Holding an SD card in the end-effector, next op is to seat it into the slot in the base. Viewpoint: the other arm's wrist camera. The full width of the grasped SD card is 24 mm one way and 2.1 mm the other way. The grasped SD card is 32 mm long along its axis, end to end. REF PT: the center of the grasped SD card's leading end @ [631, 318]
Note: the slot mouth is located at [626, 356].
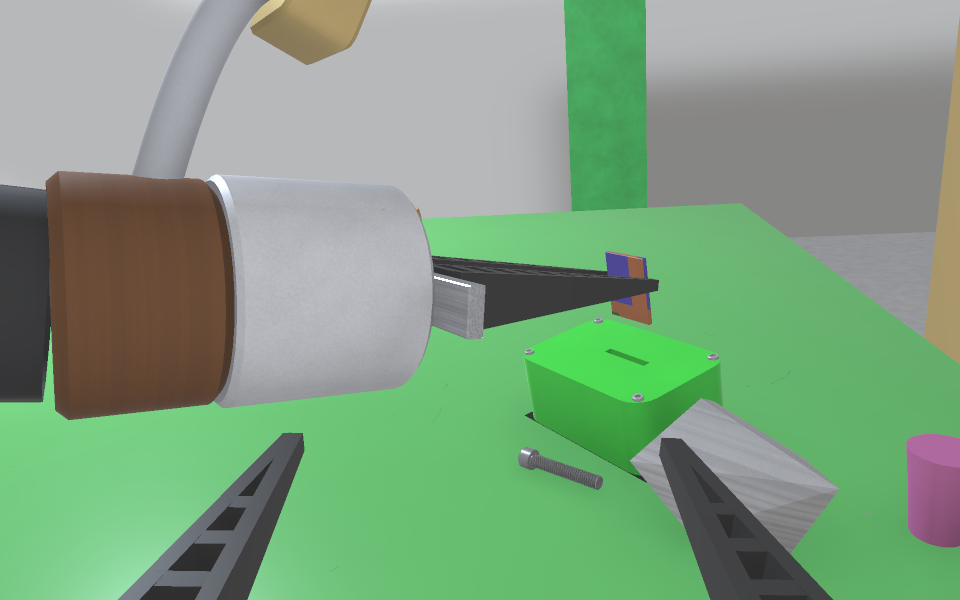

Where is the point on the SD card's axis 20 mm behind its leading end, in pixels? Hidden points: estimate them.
[627, 279]
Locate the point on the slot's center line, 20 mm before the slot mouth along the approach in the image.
[622, 318]
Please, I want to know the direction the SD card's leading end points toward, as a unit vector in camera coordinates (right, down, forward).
[0.17, 0.93, 0.33]
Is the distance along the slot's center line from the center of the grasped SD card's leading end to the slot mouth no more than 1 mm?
no
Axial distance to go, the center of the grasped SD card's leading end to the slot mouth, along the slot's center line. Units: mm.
18 mm
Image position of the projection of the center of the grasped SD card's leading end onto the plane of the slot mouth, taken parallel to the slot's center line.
[635, 352]
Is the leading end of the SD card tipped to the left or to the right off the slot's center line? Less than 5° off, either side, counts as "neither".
neither
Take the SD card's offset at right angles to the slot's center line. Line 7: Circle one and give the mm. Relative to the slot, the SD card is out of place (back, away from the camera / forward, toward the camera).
Back, away from the camera, 4 mm
